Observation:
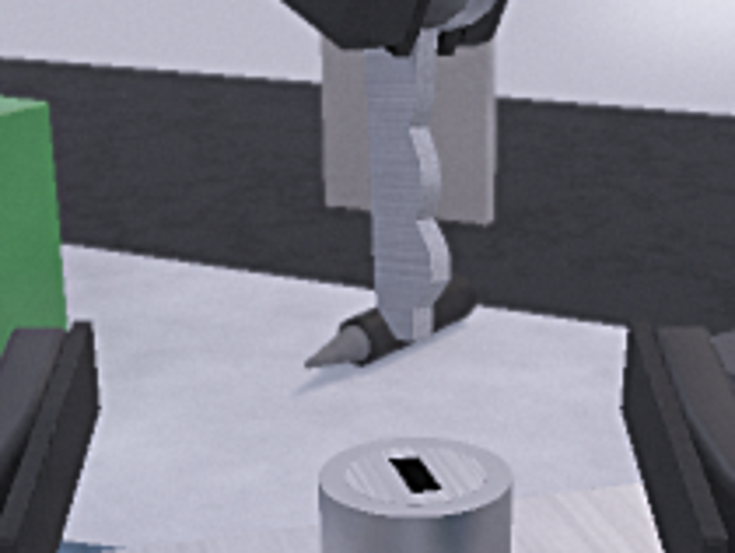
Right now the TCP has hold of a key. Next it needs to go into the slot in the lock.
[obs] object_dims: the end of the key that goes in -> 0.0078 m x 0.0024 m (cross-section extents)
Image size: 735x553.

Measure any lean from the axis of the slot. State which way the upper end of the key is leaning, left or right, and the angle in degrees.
Left, 1.8 degrees
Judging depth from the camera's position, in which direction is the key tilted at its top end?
Away from the camera's position
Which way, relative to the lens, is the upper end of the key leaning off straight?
Away from the lens
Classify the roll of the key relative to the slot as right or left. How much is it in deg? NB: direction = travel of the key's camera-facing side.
right, 28.3°
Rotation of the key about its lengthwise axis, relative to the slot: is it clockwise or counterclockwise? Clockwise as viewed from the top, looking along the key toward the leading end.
counterclockwise
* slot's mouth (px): [415, 474]
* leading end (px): [414, 338]
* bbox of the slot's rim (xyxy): [388, 456, 443, 494]
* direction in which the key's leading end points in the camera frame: [0.05, 0.97, 0.22]
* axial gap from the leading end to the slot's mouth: 14.1 mm
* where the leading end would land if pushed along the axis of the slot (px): [415, 474]
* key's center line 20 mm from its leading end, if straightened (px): [412, 127]
